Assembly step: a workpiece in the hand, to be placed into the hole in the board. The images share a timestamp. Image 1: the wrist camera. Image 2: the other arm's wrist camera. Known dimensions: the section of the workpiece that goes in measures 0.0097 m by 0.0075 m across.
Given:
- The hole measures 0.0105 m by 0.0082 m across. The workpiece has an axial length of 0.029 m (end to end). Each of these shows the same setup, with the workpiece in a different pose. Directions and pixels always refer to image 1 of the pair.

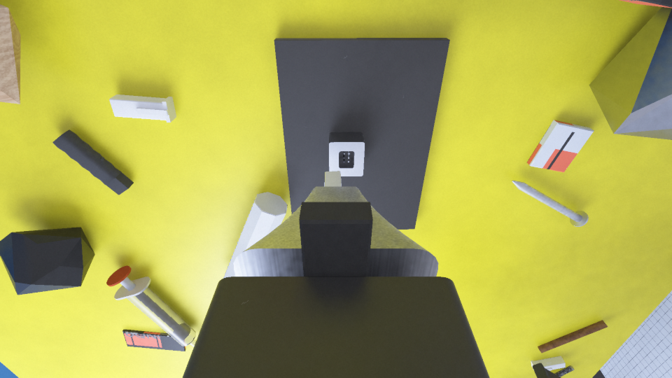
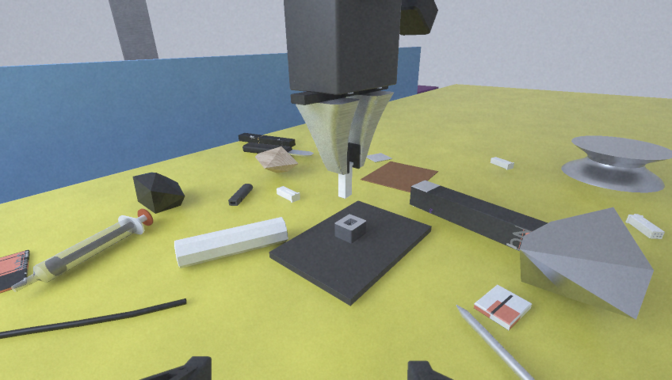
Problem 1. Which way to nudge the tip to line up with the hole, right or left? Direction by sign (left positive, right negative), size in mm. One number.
-7.1
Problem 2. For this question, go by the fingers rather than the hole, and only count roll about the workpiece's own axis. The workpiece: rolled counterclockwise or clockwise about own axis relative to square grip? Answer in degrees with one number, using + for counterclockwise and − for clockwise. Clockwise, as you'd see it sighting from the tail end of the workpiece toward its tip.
3
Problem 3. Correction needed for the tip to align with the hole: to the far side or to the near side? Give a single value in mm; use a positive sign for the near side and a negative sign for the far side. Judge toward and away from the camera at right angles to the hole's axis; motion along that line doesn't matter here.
-2.0
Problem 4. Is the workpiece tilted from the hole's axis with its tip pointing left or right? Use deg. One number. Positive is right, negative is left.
-1
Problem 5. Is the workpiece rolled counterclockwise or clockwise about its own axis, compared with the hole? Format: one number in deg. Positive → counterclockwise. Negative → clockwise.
3
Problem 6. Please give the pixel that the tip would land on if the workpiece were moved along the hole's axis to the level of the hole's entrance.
(333, 157)

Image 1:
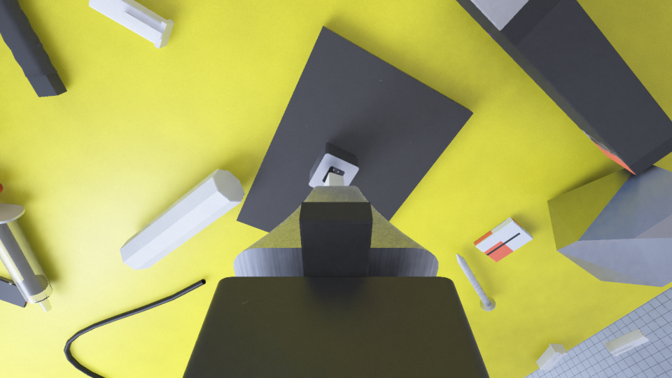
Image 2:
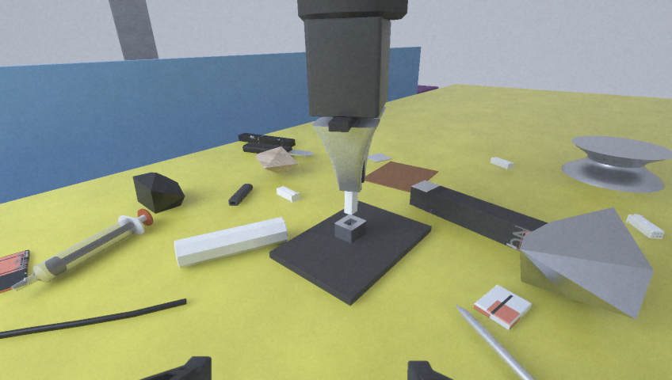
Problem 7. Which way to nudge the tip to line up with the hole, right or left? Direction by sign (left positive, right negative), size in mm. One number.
-0.1
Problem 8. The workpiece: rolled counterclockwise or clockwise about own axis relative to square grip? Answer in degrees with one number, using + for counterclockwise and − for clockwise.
-21
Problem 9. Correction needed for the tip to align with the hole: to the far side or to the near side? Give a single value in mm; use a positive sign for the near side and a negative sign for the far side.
-2.1
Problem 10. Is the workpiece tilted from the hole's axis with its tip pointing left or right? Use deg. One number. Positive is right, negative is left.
-1
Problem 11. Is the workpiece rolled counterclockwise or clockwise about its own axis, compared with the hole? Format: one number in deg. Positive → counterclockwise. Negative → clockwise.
7
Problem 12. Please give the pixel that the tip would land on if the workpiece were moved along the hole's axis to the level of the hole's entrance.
(333, 173)

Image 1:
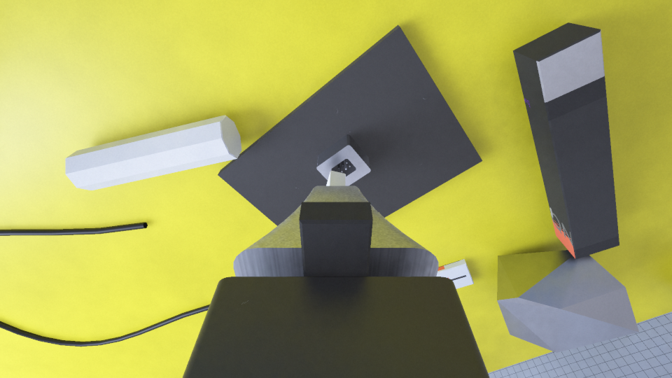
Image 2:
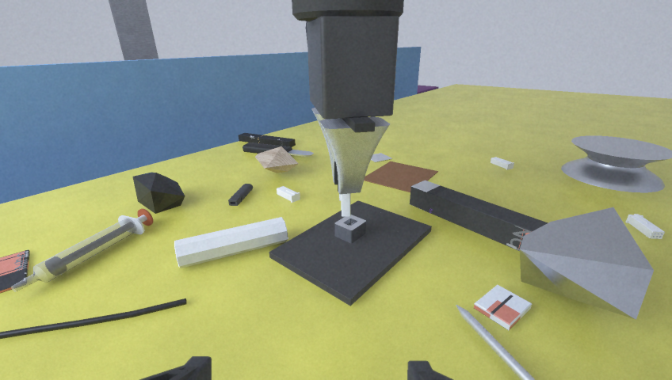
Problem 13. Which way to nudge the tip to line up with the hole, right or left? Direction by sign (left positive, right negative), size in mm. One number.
-3.9
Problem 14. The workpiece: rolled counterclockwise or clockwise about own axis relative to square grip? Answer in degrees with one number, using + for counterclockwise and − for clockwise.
-14
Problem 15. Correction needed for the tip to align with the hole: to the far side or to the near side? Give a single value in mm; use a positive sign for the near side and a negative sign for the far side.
0.7
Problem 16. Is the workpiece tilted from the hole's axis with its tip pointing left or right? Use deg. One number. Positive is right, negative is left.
1
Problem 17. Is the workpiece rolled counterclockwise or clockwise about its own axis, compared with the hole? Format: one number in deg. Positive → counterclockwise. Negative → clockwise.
37
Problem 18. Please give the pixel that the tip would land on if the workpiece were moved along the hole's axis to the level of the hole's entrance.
(335, 170)

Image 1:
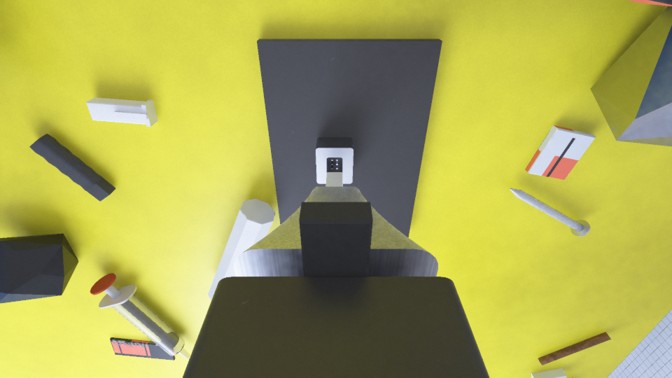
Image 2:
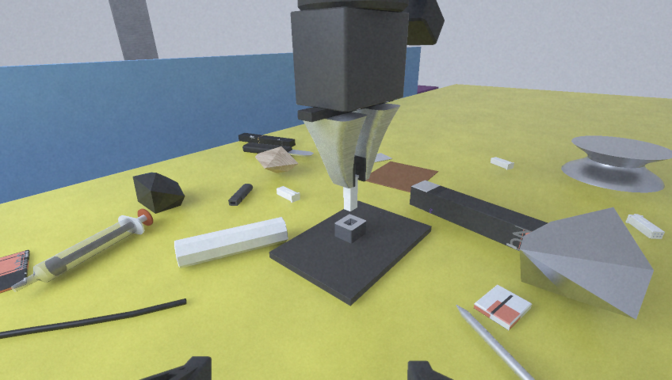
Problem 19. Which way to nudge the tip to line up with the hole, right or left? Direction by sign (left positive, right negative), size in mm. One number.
0.0
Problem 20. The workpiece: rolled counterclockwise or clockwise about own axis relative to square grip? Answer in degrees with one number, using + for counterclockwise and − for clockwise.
0
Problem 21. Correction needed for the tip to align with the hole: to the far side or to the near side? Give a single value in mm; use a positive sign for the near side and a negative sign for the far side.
0.0
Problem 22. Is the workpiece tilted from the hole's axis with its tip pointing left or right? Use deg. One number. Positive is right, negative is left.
0
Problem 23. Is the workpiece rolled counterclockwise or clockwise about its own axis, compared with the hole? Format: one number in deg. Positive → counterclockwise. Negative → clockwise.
0
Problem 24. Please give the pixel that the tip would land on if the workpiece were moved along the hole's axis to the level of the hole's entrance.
(334, 166)

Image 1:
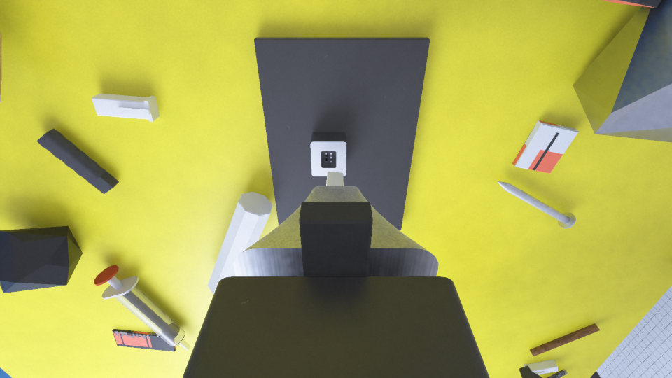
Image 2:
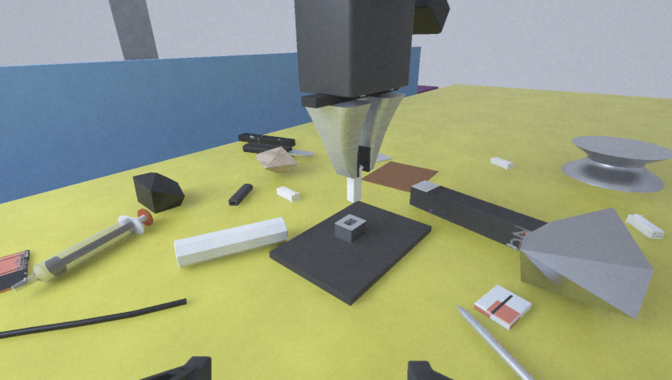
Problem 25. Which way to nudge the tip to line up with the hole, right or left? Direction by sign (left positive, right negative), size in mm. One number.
3.2
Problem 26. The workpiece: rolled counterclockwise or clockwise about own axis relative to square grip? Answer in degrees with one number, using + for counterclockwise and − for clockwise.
-5
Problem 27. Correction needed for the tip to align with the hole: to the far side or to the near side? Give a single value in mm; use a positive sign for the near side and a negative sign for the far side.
-0.8
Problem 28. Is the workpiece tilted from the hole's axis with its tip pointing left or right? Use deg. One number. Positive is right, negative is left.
0
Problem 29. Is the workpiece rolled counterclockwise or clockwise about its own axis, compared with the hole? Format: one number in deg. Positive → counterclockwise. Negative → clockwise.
-5
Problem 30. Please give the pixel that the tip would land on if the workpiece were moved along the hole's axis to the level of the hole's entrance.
(334, 158)
